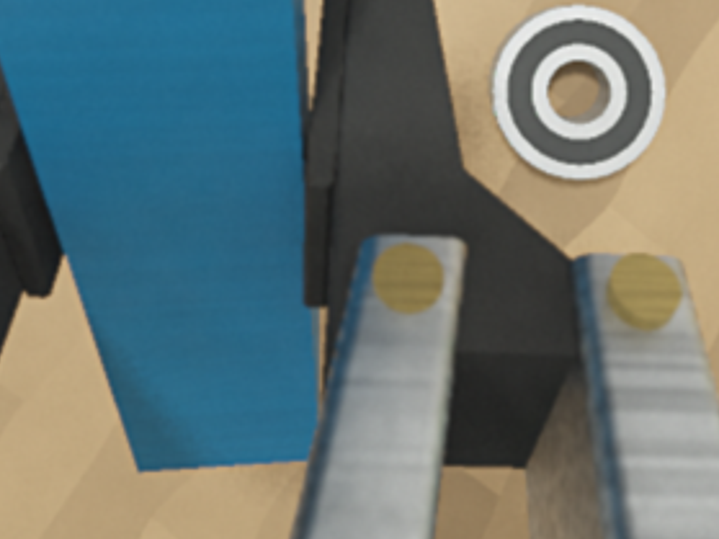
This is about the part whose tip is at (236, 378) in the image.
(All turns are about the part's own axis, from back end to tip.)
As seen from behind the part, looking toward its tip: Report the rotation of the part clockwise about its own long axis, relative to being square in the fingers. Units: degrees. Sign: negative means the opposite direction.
-4
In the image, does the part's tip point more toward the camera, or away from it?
Away
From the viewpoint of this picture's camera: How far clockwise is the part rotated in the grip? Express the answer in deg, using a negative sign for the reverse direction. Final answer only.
-4
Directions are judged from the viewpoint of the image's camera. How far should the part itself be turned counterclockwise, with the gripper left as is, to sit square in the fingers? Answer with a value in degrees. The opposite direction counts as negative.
-4
